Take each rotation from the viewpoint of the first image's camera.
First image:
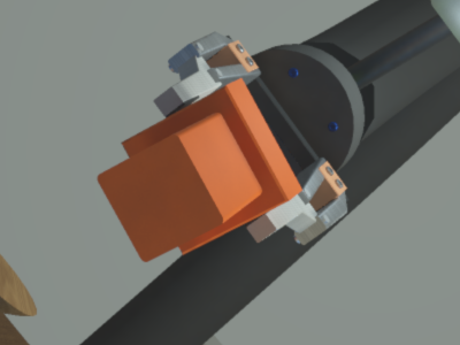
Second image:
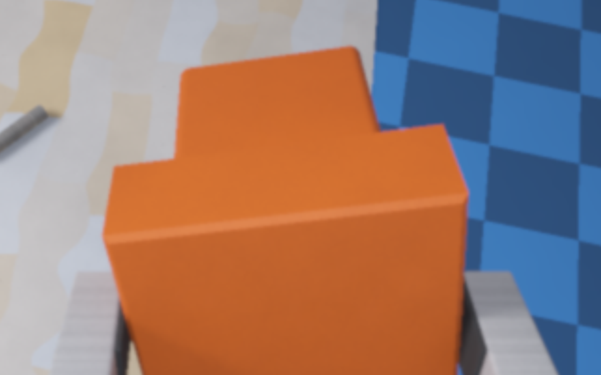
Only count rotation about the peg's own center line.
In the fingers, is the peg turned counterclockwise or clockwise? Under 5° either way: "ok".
Clockwise
